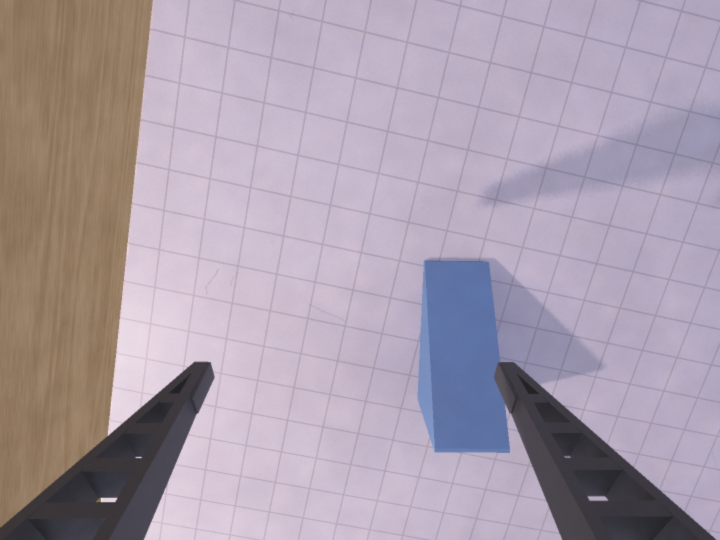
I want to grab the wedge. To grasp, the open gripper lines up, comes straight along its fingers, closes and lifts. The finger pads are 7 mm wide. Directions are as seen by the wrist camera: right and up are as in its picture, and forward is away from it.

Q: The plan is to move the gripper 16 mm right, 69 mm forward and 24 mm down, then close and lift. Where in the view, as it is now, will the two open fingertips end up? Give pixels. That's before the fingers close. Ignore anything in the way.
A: (299, 378) and (475, 379)

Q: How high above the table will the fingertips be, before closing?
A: 21 mm

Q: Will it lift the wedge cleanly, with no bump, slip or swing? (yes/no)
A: no

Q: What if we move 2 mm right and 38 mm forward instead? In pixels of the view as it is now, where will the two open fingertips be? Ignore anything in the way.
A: (254, 345) and (465, 345)

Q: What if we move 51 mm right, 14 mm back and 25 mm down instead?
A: (374, 472) and (694, 471)

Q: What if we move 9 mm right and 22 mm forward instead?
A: (259, 353) and (496, 353)

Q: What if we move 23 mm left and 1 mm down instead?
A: (141, 372) and (425, 372)

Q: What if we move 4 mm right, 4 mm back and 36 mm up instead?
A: (221, 255) and (514, 257)

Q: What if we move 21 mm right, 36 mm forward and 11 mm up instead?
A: (298, 318) and (511, 319)

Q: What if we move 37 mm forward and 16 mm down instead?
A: (249, 381) and (462, 381)
